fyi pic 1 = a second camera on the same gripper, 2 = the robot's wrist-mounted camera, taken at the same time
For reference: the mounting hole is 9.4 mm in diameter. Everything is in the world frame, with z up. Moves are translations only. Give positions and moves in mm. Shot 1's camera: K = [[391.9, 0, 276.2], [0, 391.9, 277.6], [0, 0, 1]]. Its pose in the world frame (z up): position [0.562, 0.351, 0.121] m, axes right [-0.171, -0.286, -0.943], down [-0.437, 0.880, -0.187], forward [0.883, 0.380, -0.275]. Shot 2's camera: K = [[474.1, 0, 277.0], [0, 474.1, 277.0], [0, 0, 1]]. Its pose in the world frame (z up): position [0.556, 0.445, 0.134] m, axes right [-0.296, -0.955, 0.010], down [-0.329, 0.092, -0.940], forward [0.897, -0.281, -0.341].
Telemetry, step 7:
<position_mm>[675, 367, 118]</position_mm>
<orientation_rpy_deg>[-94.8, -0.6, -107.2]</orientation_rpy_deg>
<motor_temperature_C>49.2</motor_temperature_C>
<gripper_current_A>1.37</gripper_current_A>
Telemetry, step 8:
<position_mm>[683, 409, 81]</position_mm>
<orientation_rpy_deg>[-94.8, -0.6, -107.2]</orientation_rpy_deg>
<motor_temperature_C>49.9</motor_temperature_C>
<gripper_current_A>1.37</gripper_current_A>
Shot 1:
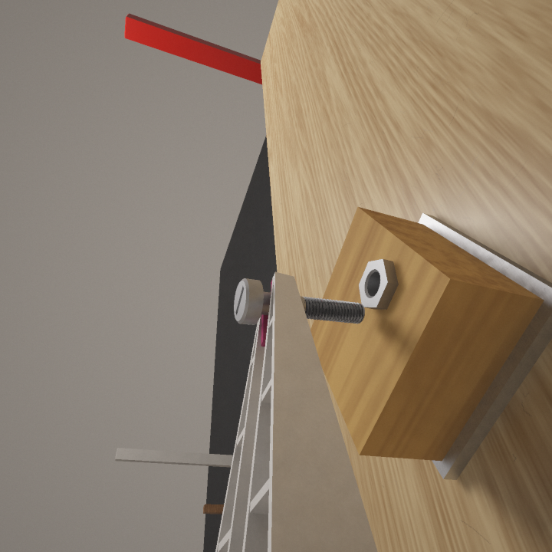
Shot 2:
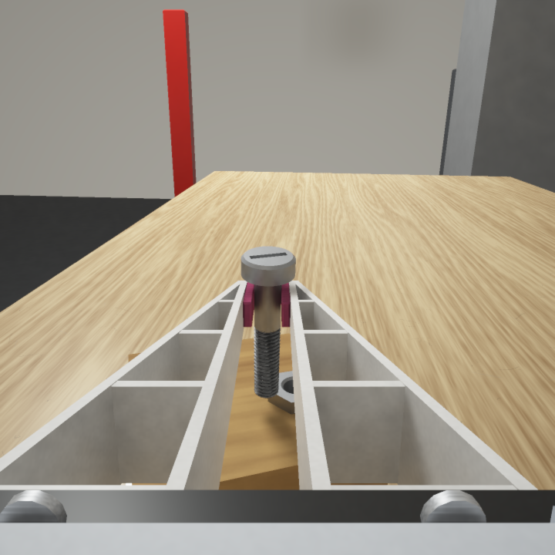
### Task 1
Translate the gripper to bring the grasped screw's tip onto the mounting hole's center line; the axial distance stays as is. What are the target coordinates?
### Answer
[686, 397, 81]
